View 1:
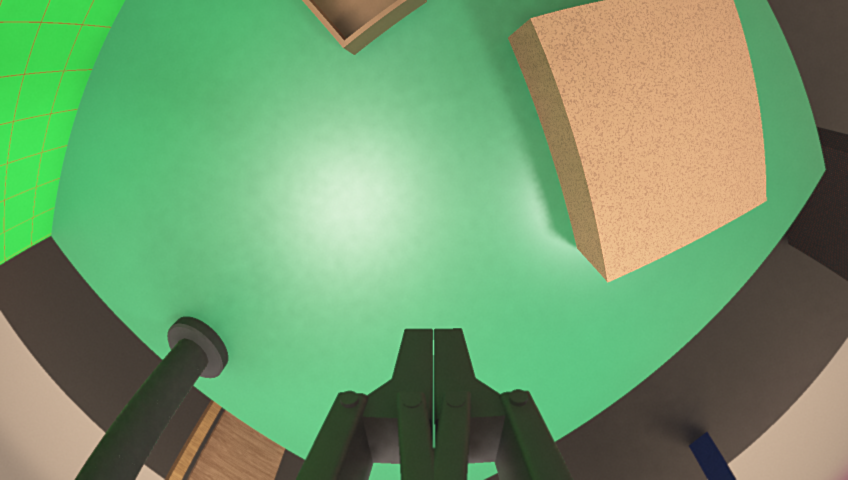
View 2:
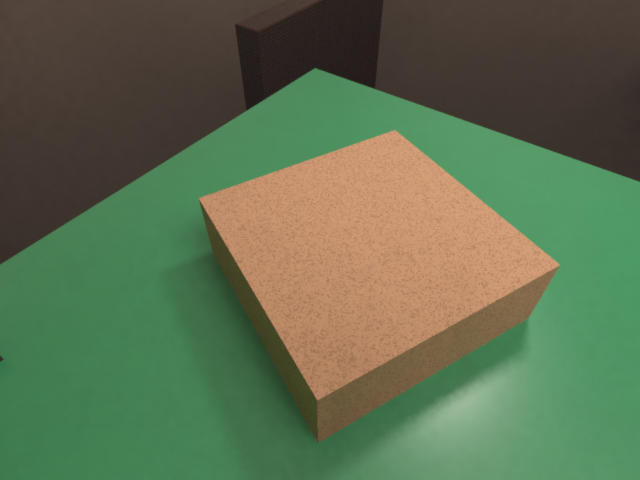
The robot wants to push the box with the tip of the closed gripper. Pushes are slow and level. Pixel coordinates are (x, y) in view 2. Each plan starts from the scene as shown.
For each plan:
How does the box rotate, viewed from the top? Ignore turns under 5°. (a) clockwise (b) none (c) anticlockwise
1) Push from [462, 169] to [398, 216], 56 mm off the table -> b
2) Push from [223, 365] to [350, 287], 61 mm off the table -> c
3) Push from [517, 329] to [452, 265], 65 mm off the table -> c
